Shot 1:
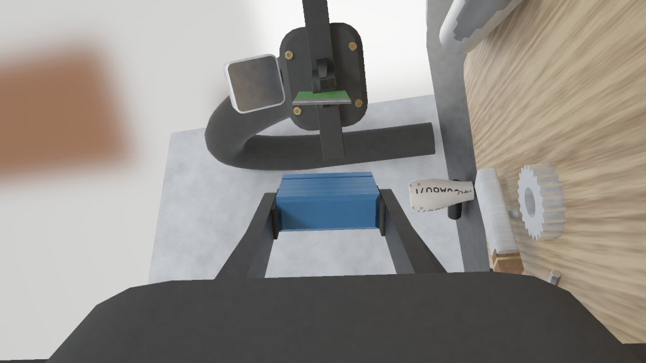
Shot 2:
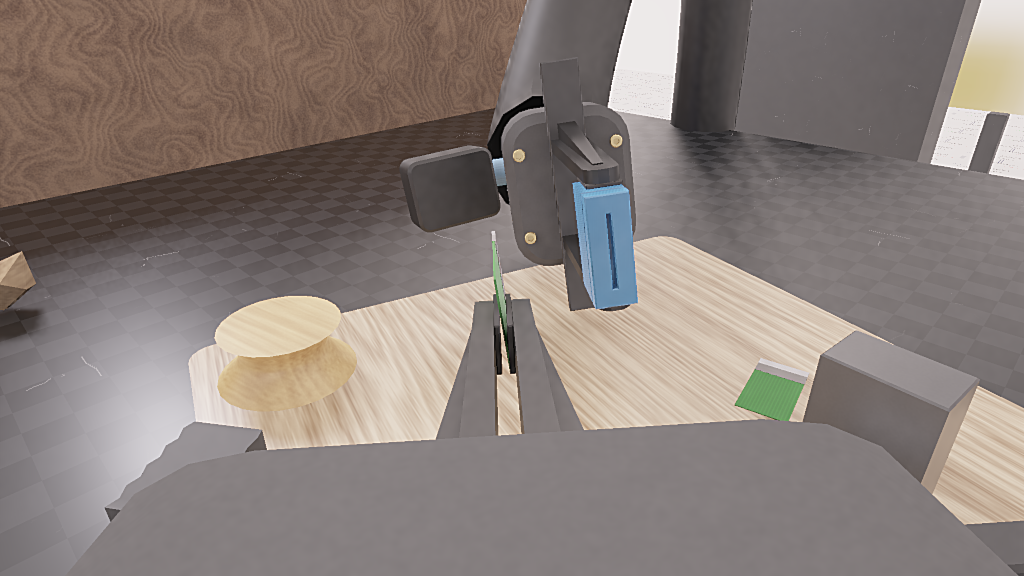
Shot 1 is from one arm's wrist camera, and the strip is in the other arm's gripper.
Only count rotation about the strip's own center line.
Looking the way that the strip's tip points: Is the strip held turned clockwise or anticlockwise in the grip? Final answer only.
anticlockwise

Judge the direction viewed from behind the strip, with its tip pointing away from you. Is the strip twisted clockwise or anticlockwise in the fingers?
anticlockwise

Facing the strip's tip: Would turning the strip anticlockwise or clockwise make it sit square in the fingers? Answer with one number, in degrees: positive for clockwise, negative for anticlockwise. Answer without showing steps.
-6.1
